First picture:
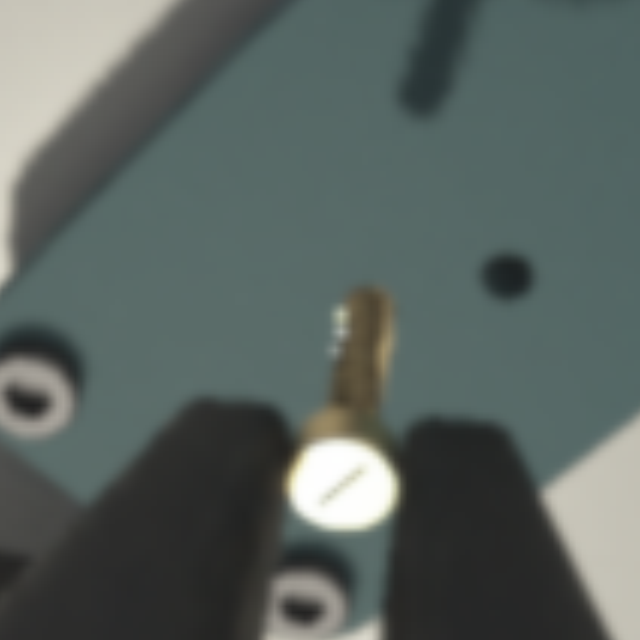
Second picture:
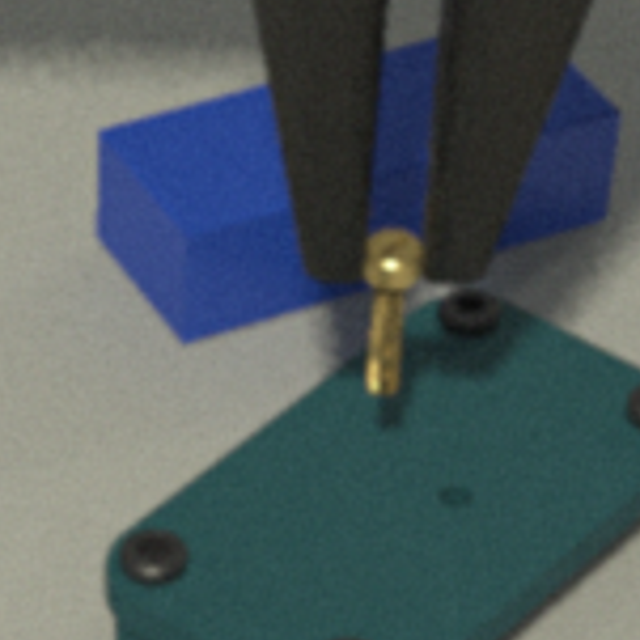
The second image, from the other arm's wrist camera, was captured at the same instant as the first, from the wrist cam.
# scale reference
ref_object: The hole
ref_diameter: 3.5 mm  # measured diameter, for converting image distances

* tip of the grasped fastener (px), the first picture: (369, 305)
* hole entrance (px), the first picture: (507, 276)
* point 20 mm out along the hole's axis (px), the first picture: (500, 464)
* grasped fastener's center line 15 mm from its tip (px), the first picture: (344, 464)
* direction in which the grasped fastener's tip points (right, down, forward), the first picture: [0.09, -0.66, 0.74]
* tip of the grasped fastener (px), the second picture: (382, 386)
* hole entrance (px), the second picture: (455, 496)
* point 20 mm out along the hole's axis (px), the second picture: (474, 334)
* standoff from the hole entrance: 10.8 mm
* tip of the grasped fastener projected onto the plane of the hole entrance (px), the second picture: (374, 472)
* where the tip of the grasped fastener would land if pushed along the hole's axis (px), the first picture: (382, 213)
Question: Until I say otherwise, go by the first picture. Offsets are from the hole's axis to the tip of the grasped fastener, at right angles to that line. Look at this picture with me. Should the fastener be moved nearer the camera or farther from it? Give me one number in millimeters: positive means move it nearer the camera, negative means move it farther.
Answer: -3.7 mm
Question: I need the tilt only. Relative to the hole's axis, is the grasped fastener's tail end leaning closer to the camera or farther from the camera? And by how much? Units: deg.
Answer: farther, 2 deg
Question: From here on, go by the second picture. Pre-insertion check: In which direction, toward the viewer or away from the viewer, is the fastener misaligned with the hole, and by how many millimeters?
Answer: Away from the viewer, 2.8 mm
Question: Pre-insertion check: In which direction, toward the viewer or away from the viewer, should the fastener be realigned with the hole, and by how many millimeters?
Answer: Toward the viewer, 2.8 mm
